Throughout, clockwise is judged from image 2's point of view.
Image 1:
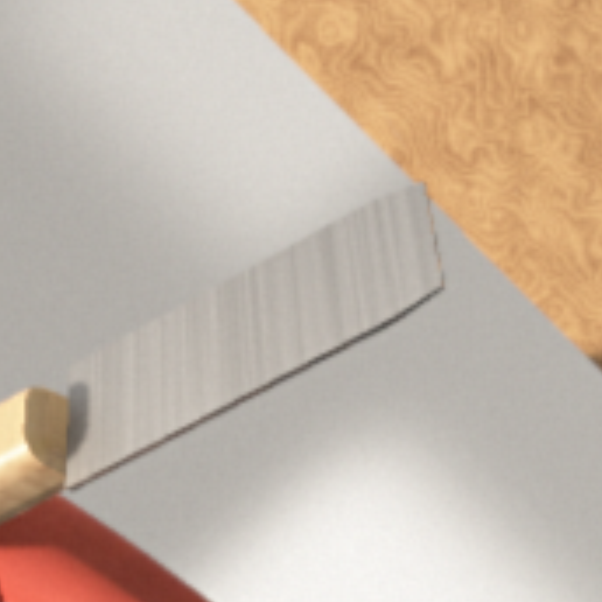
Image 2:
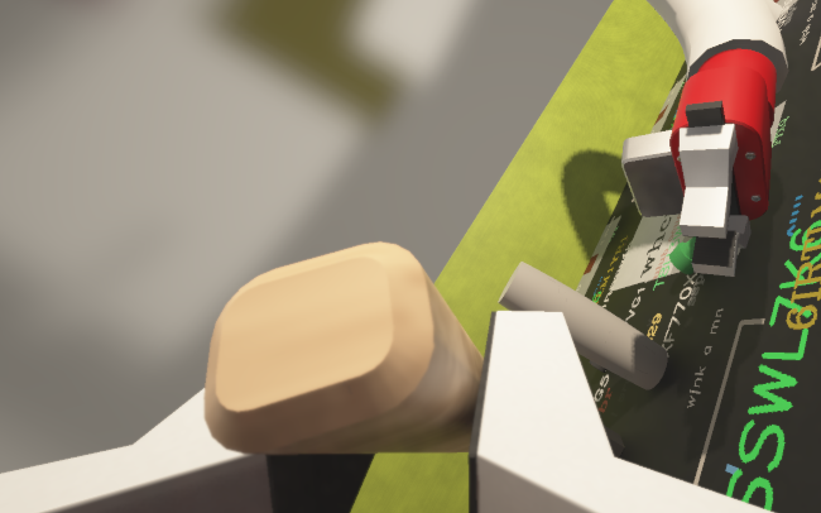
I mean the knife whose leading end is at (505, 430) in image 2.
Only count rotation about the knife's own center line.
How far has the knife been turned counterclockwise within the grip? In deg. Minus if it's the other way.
17
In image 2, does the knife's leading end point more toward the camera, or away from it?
Away
